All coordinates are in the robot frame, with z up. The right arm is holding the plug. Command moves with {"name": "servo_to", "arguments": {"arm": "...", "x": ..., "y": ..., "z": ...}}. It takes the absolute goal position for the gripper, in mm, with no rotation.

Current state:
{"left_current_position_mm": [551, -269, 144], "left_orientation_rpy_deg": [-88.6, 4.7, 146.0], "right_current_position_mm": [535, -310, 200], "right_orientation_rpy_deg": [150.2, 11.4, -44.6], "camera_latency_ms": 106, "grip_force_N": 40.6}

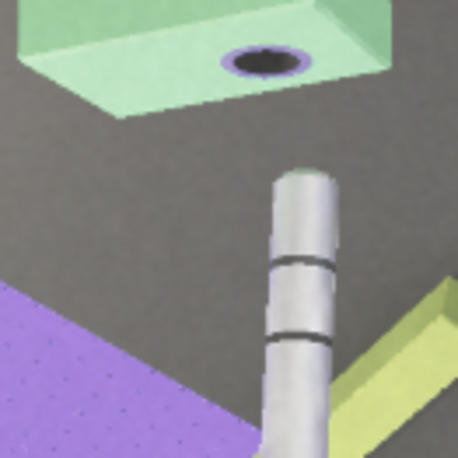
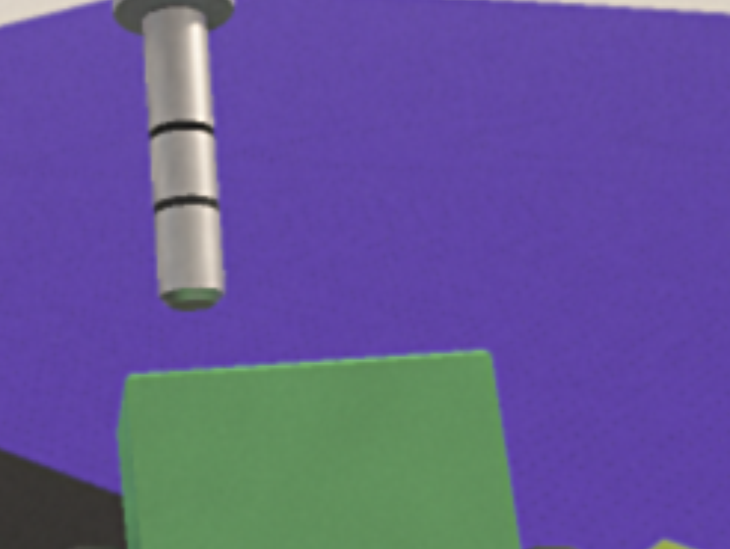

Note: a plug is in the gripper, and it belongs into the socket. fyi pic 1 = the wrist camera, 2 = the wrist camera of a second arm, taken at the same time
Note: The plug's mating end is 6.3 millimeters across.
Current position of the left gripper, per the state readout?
[551, -269, 144]
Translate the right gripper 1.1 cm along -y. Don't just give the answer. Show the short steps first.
Now at [535, -310, 200]
Move by [0, -11, 0]
x: 535 + 0 = 535
y: -310 - 11 = -321
z: 200 + 0 = 200
So: {"name": "servo_to", "arguments": {"arm": "right", "x": 535, "y": -321, "z": 200}}
